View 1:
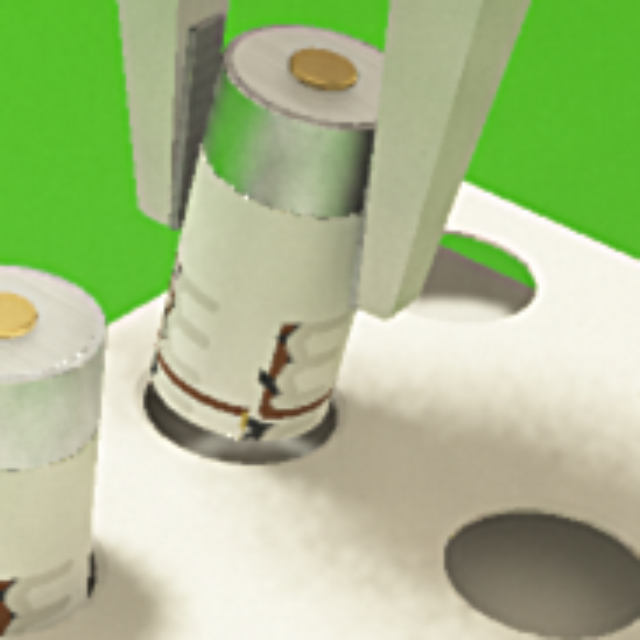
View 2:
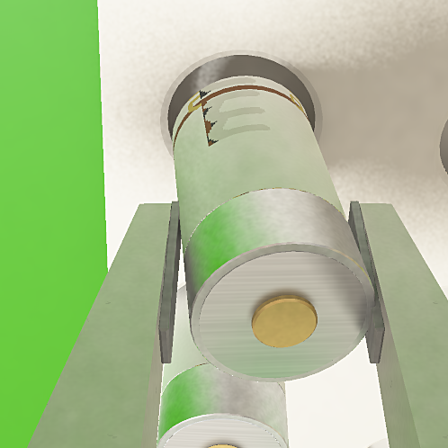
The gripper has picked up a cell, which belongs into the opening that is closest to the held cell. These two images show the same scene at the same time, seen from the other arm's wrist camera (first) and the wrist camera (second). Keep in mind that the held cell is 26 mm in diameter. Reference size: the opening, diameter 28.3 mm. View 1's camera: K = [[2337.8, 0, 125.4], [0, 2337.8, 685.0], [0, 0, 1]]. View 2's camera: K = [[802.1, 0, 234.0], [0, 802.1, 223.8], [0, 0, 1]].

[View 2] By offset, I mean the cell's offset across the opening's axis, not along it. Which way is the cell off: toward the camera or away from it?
Away from the camera, 1.0 mm.
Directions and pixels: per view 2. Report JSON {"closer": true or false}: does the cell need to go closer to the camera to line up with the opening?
{"closer": true}
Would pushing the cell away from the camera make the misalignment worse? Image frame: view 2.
Yes
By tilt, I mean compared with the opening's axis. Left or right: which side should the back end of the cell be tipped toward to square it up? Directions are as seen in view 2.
Left
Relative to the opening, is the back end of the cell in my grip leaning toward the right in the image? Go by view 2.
Yes
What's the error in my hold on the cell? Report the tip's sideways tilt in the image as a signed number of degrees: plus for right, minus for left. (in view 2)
-6°
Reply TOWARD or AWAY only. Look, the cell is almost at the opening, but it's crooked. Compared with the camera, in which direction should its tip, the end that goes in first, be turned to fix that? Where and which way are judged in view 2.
TOWARD
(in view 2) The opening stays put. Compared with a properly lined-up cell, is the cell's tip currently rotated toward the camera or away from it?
The tip is rotated 2° away from the camera.
